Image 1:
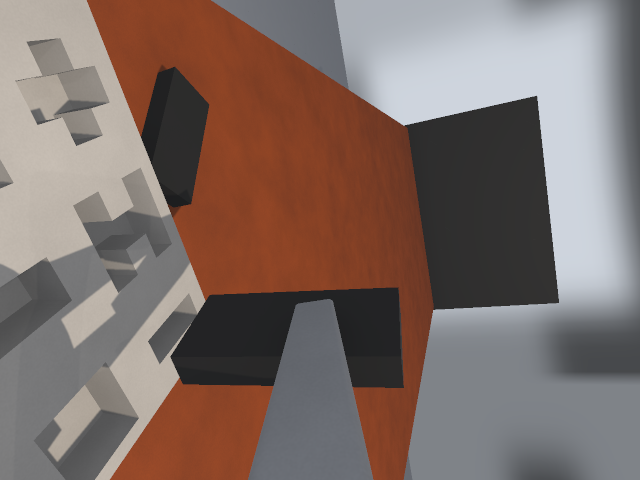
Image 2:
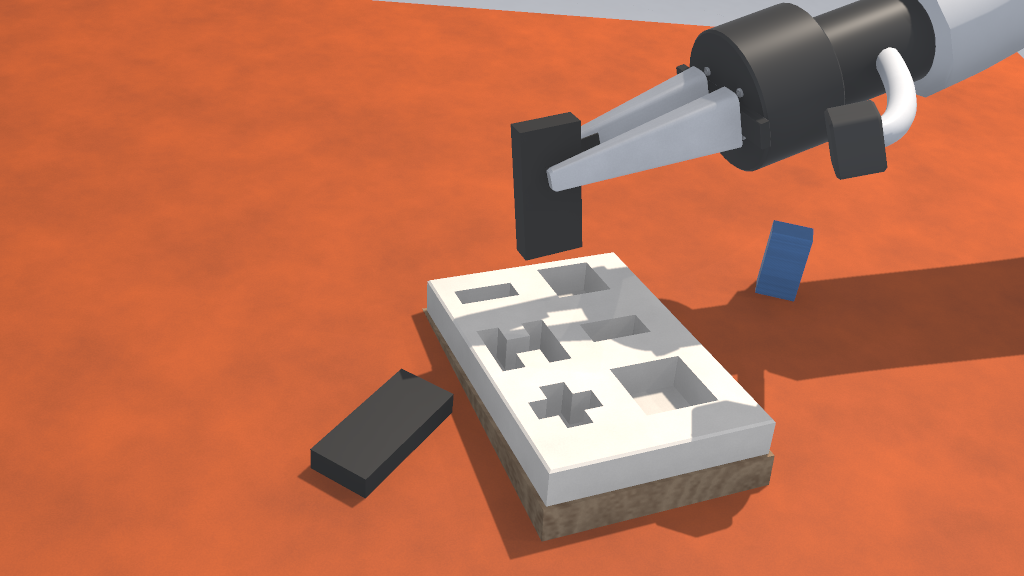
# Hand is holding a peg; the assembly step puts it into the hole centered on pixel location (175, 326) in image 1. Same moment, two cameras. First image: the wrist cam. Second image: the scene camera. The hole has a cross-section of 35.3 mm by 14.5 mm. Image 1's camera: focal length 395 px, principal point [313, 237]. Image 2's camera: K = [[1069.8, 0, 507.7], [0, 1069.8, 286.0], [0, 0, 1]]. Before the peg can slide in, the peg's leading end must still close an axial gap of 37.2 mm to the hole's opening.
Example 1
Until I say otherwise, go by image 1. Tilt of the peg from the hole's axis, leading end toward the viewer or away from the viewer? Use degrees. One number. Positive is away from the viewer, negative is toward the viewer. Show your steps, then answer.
If it were straight, the peg would be seen about 56° from end-on
It's seen about 61° from end-on
Its back end leans 61 - 56 = 5° away from the viewer, so its leading end points toward the viewer
Answer: -5
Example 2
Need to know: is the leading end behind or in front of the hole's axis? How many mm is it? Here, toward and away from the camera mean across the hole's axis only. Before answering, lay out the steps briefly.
Image 1: leading end at [197, 336], hole at [175, 326]
Image 2: leading end at [549, 248], hole at [486, 293]
Let g be the gap along the axis, d the offset away from image 1's camera, and s the offset downward in image 1
s ≈ 3.5 mm
In image 1 it looks 8.4 mm out along the axis: 0.79 g + 0.61 d - 0.01 s = 8.4
In image 2 it looks 33.7 mm across the axis (right is positive): -0.93 d + 0.37 s = 33.7
Solving: g = 37.6 mm, d = -34.8 mm
Answer: In front, 34.8 mm
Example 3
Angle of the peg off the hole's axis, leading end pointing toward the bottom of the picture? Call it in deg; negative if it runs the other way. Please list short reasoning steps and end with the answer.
Leading end at [197, 336]
50 mm back along its center line: [325, 334]
If it were straight, that would be at [322, 342]
The difference has a component of 8.5 px toward the top of the picture
At about 2.97 px/mm, that's 8.5 / 2.97 = 2.9 mm
Its back end leans asin(2.9 / 50) = 3° that way, so its leading end points toward the bottom of the picture
Answer: +3
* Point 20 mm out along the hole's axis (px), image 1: [210, 328]
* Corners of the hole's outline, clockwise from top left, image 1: [188, 292], [197, 314], [159, 364], [147, 341]
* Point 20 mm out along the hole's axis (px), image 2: [488, 263]
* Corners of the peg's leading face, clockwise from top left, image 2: [516, 249], [572, 236], [582, 247], [525, 260]
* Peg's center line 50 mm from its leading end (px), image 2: [547, 167]
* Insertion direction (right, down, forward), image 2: [-0.05, 0.86, 0.51]
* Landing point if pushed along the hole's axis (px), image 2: [544, 304]
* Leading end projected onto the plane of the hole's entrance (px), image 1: [120, 332]
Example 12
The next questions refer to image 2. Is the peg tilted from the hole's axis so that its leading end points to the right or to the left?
Right
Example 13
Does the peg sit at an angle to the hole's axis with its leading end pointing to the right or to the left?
Right
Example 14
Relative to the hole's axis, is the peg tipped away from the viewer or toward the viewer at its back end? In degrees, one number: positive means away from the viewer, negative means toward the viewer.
-1
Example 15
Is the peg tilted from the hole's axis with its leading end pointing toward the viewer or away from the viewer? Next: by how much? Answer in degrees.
Away, 1°
